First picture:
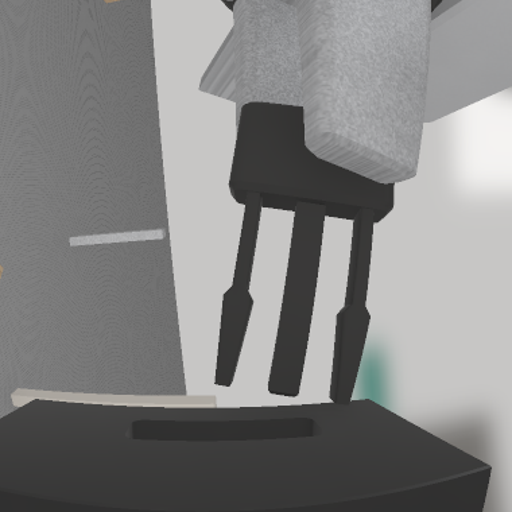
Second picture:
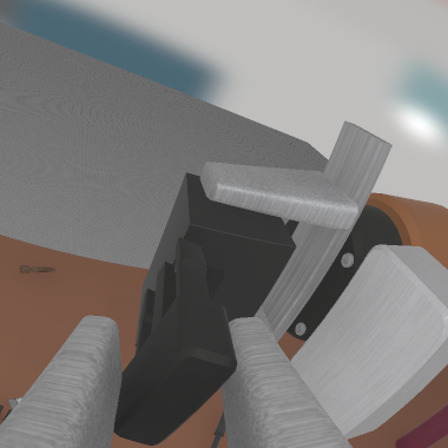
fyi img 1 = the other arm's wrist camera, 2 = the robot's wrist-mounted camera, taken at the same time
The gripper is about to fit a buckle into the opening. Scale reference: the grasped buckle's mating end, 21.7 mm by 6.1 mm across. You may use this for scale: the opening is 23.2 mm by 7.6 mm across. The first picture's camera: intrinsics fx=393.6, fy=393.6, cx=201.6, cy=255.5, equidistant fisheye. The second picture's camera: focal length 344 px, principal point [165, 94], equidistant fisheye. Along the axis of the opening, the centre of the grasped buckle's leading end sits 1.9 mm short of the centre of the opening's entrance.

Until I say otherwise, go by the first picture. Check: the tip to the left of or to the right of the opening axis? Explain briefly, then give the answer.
Tip at [281, 392], opening at [224, 430]
Gap along the axis ≈ 1.9 mm
Pushed straight in, it lands at [281, 405]
Its miss has a component of 55.4 px to the right
Scale that way ≈ 7.49 px/mm
Offset = 55.4 / 7.49 = 7.4 mm
Answer: Right
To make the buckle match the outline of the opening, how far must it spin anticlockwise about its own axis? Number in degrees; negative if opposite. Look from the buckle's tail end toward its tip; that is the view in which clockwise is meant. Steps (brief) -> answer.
Across its tip, its midline runs from [216, 381] to [345, 401]
Matched to the opening, that would run from [216, 383] to [342, 399]
So it's rolled about 10° clockwise
Answer: 10
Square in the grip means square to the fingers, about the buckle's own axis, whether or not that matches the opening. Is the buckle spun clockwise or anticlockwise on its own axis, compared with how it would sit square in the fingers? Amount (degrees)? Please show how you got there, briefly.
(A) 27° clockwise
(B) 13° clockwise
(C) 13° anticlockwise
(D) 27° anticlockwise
Across its tip, its midline runs from [216, 381] to [345, 401]
Square in the fingers, that would run from [220, 386] to [333, 396]
So it's rolled about 27° clockwise
Answer: A
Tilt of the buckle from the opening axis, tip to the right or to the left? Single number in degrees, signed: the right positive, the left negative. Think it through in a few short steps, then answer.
Tip at [281, 392]
30 mm back along its center line: [310, 198]
If it were straight, that would be at [279, 191]
The difference has a component of 32.4 px to the right
At about 6.43 px/mm, that's 32.4 / 6.43 = 5.0 mm
Its tail end leans asin(5.0 / 30) = 10° that way, so its tip points to the left
Answer: -10
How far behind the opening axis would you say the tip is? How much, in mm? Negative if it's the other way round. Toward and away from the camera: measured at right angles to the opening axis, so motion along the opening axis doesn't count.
11.6
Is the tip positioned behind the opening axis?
Yes
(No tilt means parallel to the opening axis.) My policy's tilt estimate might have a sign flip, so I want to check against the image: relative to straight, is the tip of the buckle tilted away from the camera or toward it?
The tip is tilted toward the camera.
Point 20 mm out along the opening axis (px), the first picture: [225, 263]
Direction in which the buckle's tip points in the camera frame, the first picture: [-0.18, 0.97, -0.17]
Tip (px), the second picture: [171, 271]
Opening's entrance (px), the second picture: [198, 297]
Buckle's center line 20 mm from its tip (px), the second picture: [171, 317]
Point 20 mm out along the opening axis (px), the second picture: [202, 353]
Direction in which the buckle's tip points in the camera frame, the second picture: [0.03, 0.00, 1.00]
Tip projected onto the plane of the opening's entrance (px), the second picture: [172, 266]
